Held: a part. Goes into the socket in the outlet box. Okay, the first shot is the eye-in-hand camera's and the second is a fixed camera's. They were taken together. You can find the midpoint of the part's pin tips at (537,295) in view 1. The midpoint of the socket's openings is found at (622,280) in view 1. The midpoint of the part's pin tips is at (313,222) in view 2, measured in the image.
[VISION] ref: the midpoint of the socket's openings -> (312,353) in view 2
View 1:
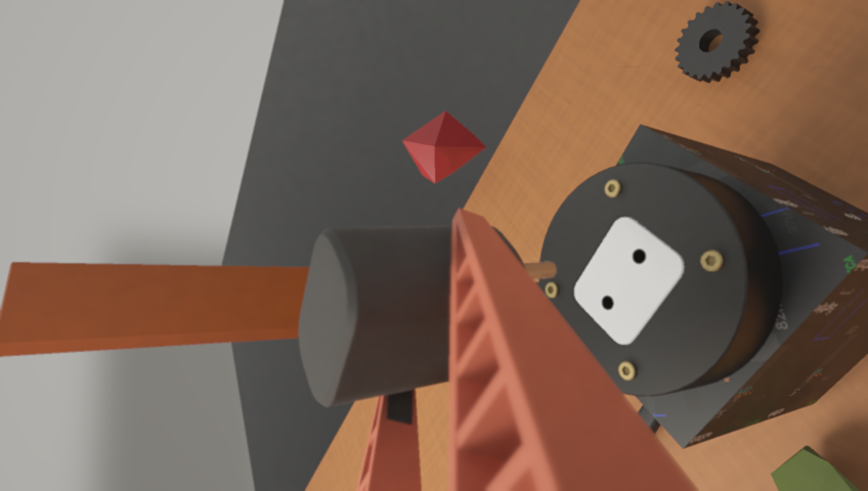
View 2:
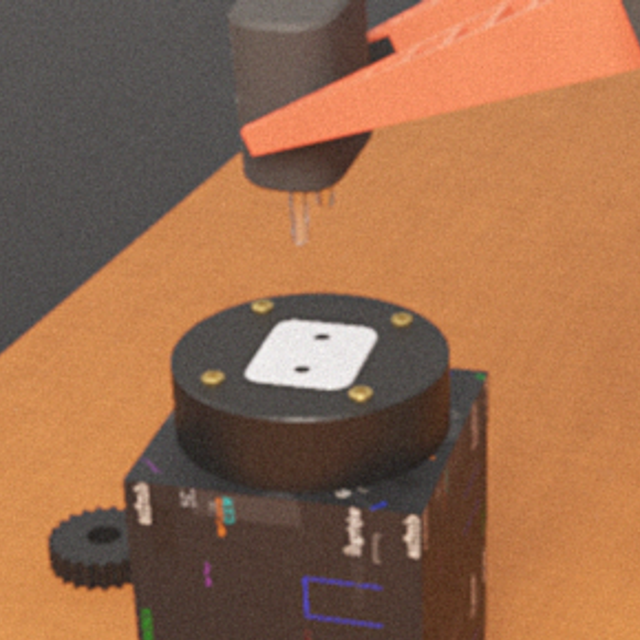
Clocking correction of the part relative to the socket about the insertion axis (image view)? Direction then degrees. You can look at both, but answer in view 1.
CCW 3.3 deg

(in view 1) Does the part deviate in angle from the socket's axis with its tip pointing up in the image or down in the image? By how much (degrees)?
4.2° up

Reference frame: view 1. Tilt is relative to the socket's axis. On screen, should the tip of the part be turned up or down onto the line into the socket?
down

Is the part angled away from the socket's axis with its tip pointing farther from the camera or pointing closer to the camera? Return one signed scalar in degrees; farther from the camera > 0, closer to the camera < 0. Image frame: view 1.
-3.6

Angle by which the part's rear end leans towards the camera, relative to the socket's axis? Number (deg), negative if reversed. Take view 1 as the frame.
-3.6
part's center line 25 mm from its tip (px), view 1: (461,304)
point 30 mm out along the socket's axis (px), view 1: (558,279)
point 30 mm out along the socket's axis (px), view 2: (308,248)
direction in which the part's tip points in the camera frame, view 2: [0.06, 0.79, 0.60]
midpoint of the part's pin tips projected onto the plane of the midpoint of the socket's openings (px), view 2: (318,359)
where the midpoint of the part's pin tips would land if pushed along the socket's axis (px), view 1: (623,293)
